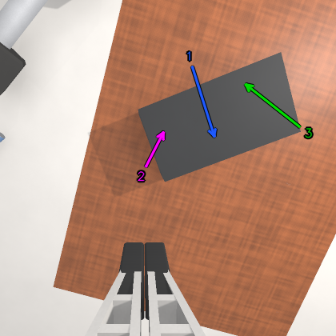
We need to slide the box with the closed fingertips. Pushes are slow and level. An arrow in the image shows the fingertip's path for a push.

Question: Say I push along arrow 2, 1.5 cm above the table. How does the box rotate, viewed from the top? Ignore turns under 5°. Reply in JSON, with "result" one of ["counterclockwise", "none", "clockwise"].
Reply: {"result": "clockwise"}
